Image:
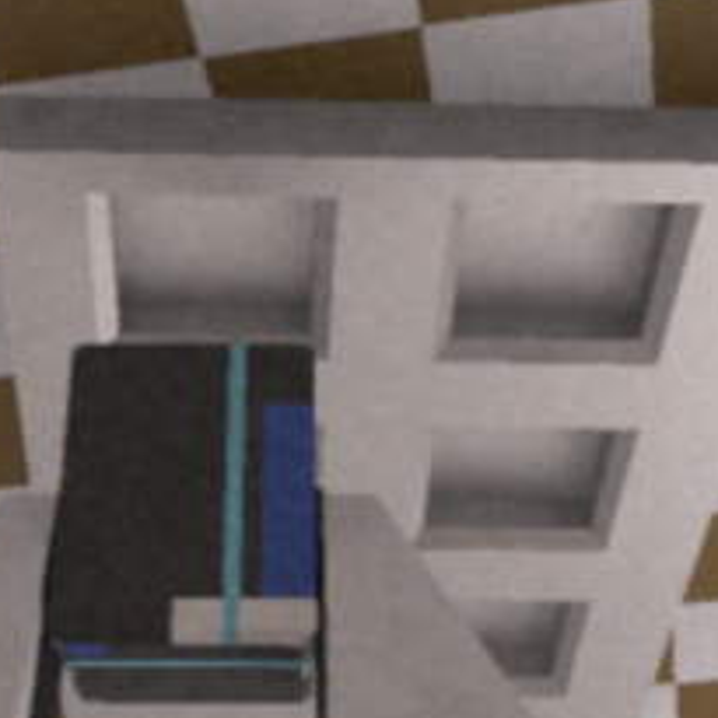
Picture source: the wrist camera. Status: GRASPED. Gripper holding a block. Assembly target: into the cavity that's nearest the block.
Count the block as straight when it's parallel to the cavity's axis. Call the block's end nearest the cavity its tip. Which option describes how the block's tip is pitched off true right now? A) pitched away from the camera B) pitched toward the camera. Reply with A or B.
B
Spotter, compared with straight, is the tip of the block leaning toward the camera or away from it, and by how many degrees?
Toward the camera, 15°
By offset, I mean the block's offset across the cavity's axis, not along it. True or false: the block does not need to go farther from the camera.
False
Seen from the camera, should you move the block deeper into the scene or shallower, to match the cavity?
Deeper
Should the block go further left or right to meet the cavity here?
right
